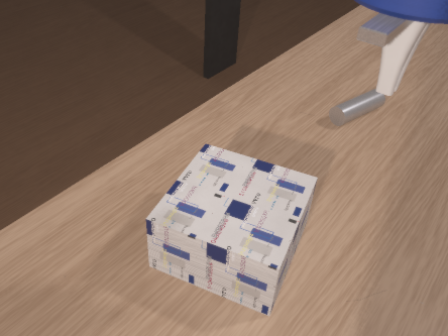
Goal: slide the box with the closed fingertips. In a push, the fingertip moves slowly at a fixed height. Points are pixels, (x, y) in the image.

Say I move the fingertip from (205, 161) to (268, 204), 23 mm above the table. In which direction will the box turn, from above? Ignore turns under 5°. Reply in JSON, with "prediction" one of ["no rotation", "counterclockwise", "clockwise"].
{"prediction": "clockwise"}

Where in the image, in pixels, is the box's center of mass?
(234, 221)

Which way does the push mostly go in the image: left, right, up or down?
right
